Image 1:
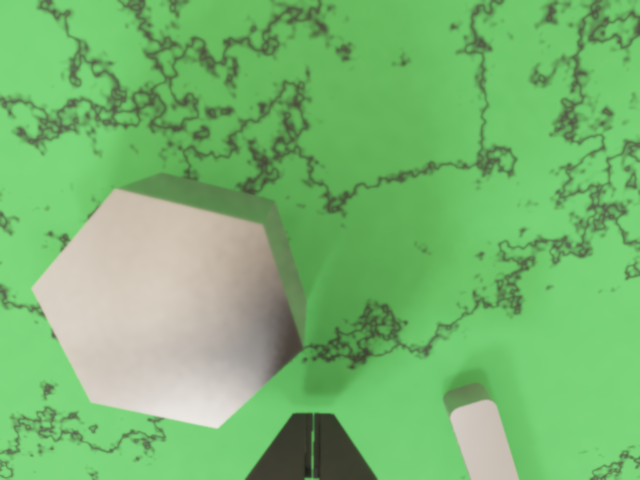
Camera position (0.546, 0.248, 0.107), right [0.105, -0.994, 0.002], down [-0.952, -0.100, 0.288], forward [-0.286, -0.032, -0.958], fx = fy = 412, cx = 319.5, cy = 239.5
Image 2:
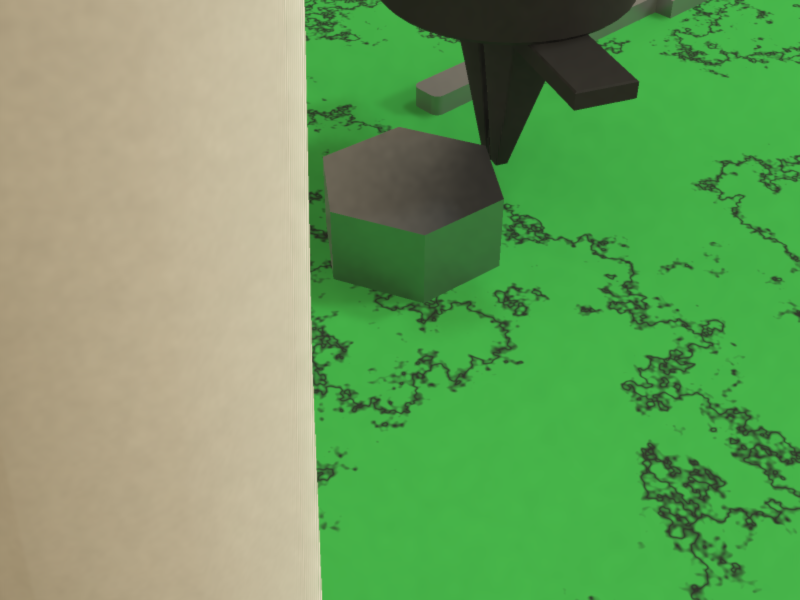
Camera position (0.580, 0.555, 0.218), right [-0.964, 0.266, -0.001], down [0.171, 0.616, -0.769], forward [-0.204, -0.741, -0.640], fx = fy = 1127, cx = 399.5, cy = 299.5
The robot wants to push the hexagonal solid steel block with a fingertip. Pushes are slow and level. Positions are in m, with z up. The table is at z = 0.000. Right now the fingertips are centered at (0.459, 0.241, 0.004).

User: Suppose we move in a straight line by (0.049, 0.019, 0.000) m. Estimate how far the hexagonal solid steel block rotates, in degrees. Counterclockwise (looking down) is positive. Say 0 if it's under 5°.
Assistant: 24

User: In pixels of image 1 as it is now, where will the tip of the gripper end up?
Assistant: (261, 258)

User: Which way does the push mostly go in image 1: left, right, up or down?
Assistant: up

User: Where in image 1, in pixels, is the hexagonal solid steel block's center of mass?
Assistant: (188, 295)

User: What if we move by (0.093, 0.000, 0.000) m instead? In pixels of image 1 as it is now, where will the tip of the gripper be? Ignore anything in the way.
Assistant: (352, 91)

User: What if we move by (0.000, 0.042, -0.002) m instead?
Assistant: (174, 401)

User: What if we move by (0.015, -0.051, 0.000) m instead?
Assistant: (491, 389)

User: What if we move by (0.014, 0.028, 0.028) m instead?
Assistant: (193, 442)

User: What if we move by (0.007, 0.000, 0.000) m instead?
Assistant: (315, 398)
